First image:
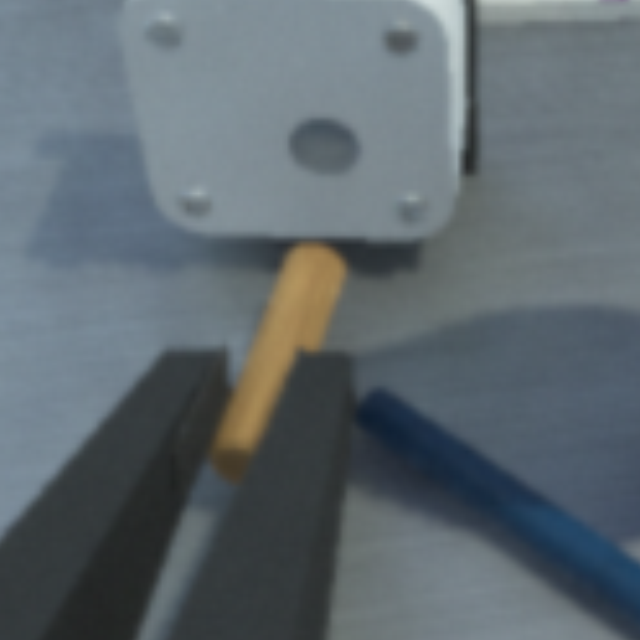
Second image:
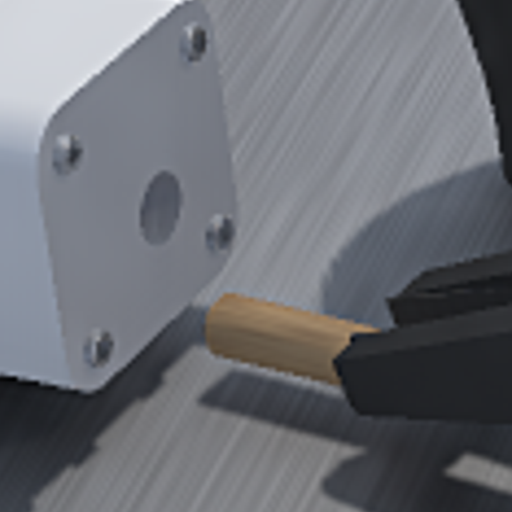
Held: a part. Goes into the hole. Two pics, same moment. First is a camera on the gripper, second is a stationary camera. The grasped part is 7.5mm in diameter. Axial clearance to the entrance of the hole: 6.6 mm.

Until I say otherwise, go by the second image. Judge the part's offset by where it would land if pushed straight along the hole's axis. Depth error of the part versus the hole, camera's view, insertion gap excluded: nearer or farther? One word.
farther
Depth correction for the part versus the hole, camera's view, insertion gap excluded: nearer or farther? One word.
nearer
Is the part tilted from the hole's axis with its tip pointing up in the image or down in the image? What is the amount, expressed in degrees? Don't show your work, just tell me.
2.5° up
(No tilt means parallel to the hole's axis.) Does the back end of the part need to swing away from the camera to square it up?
Yes
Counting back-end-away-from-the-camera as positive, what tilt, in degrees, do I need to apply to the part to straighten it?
4.8 degrees
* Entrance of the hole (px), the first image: (324, 147)
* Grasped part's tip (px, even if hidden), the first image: (316, 264)
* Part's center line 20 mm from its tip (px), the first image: (275, 375)
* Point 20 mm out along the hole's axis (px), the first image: (299, 253)
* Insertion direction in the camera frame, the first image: [0.02, -0.66, 0.75]
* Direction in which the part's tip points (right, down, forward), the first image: [0.11, -0.64, 0.76]
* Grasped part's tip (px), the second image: (220, 323)
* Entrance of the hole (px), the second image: (160, 209)
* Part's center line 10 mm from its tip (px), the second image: (292, 341)
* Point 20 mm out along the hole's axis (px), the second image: (315, 238)
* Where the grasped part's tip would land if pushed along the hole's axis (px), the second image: (170, 313)
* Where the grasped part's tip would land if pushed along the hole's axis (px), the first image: (324, 231)
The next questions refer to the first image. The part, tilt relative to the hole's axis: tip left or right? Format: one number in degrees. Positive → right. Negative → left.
5.3
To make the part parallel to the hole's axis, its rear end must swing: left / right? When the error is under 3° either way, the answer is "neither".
Right
